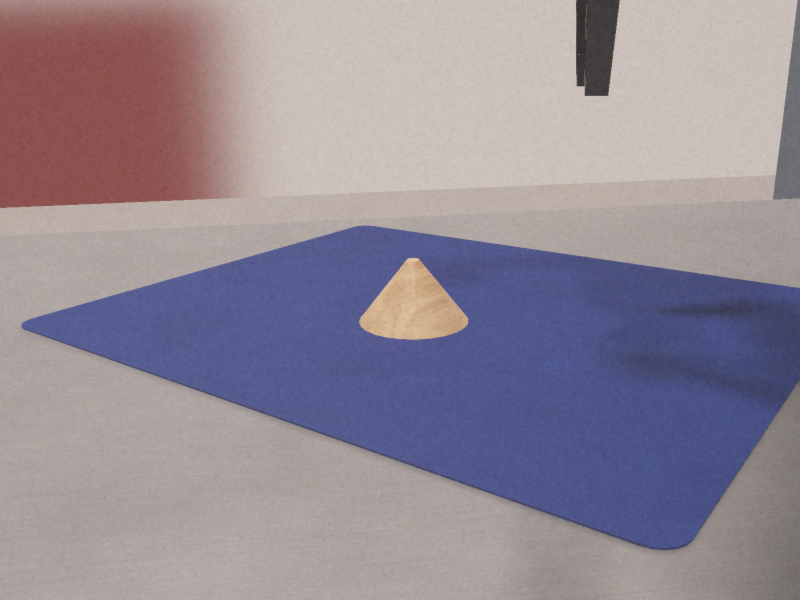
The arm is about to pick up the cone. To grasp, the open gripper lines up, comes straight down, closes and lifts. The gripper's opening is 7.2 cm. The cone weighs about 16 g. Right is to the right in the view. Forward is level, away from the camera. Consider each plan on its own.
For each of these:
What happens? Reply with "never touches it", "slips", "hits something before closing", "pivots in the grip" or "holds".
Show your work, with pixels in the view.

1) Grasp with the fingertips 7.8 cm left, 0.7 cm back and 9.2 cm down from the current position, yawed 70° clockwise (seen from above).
Open fingertips: (340, 302) and (490, 291)
Their height above the table: 1.9 cm
Way in: clear.
Between the pads: nothing. They close 0.4 cm to the side of it.
Answer: never touches it

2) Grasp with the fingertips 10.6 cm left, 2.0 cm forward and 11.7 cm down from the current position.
Open fingertips: (344, 355) and (374, 307)
Their height above the table: -0.6 cm
Way in: a finger hits the table at (381, 297).
Answer: hits something before closing
